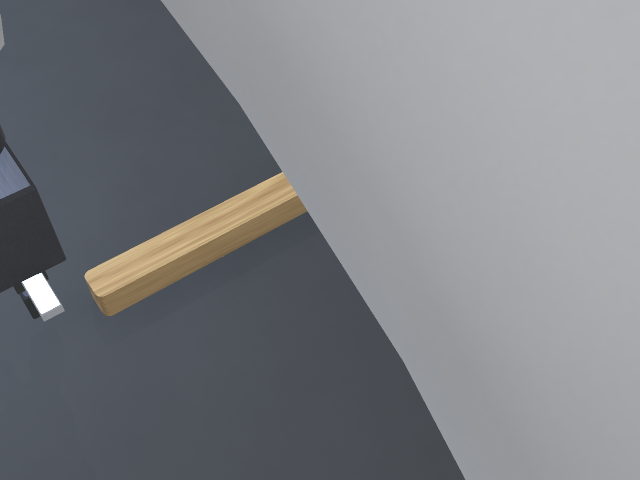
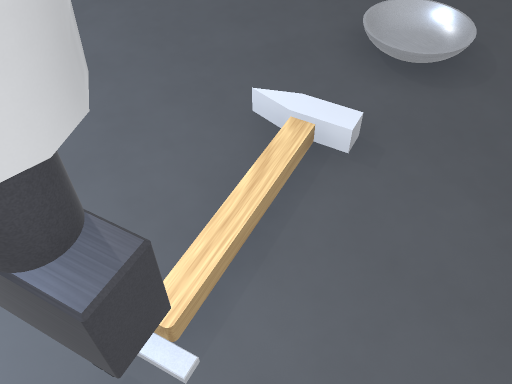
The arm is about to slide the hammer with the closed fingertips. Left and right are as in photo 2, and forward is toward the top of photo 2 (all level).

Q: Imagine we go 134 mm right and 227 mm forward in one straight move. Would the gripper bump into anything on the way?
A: Yes
